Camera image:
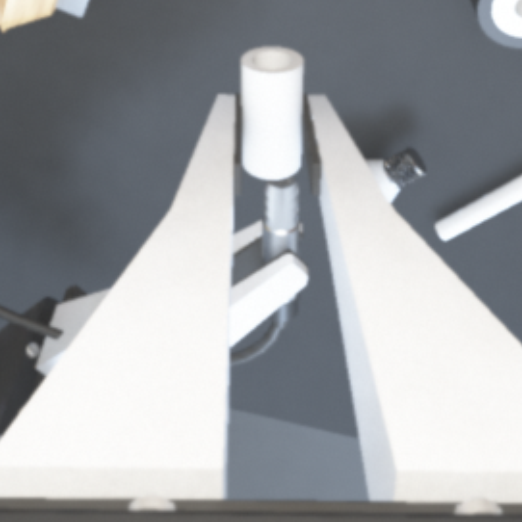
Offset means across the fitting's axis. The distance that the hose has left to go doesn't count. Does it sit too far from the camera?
No.
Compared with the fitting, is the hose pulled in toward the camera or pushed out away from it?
Pulled in
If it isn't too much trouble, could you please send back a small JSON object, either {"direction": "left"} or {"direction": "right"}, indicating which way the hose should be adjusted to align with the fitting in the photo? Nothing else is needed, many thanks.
{"direction": "right"}
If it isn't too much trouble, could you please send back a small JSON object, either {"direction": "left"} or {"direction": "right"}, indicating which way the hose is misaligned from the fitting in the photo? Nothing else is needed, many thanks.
{"direction": "left"}
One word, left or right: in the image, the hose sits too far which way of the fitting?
left
